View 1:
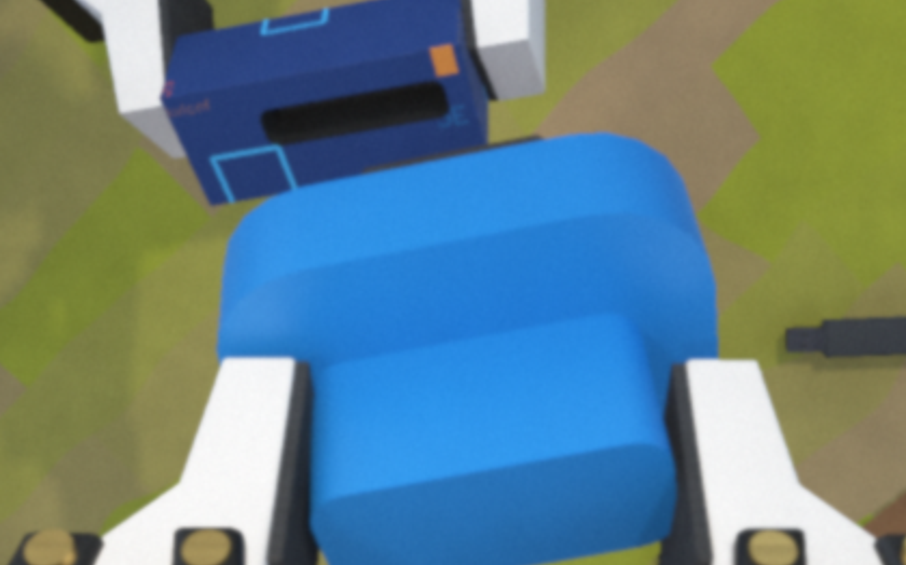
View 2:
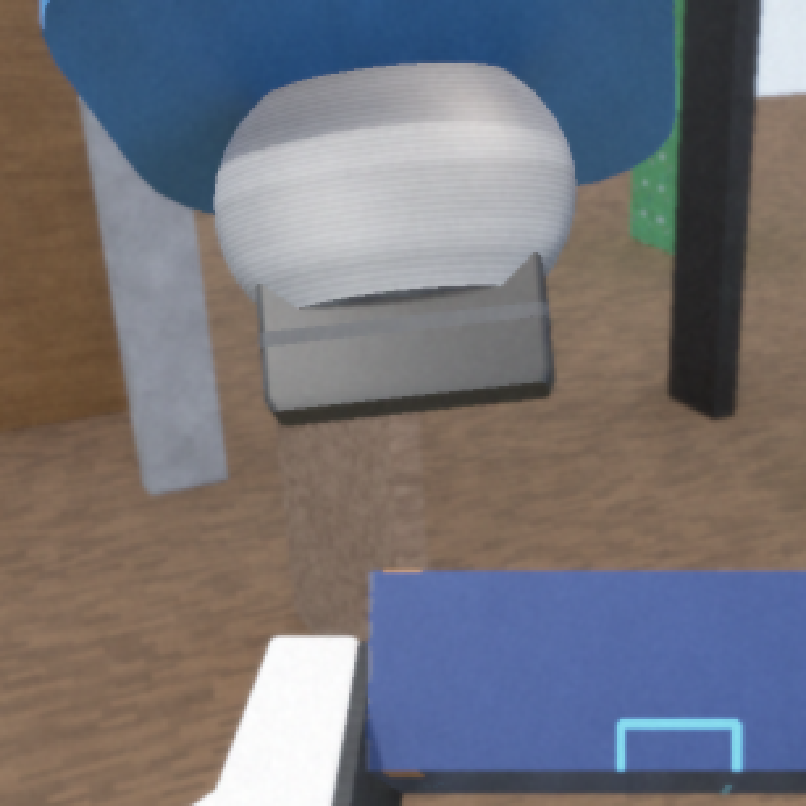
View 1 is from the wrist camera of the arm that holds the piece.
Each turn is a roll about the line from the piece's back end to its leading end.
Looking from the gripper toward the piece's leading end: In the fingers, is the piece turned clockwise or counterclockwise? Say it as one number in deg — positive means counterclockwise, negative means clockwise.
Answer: 10
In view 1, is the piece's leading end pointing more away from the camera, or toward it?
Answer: Away
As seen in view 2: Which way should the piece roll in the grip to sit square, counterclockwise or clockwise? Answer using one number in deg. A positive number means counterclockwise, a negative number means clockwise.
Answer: 10
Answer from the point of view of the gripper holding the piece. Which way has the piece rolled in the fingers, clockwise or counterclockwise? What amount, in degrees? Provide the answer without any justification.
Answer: 10° counterclockwise
